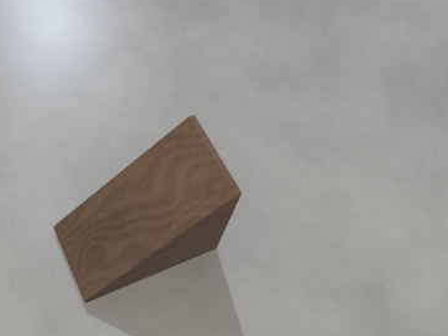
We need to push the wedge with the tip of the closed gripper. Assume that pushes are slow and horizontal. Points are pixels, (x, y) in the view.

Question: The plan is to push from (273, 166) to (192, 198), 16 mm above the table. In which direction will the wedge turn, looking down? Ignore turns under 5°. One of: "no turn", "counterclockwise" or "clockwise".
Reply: no turn

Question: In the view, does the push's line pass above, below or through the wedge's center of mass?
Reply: Through it

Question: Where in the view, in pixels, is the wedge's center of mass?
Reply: (156, 213)

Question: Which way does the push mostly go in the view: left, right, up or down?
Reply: left
